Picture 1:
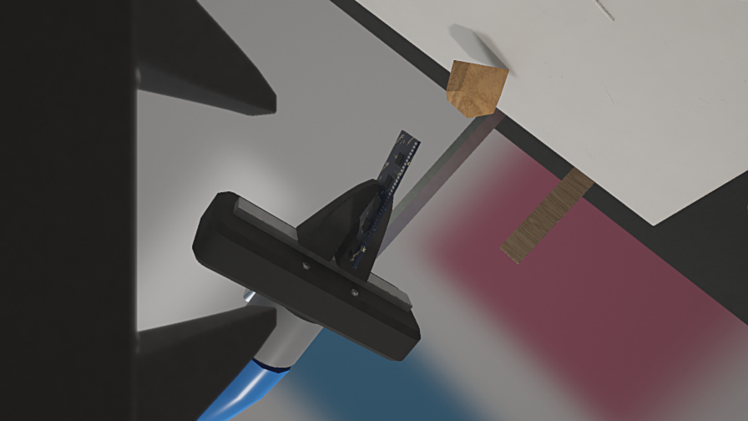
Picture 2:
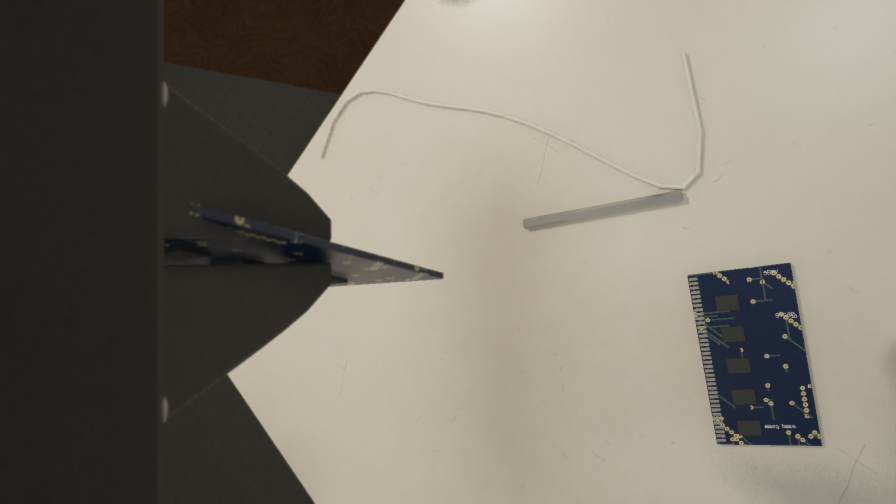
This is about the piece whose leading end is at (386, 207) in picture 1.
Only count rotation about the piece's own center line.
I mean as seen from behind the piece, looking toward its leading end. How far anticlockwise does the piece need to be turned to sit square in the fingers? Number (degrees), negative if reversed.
9

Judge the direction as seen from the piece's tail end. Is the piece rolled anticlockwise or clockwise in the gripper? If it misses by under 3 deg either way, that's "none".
clockwise

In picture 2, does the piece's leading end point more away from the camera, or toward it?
away

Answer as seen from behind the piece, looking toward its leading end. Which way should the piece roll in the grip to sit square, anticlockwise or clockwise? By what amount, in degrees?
9 deg anticlockwise
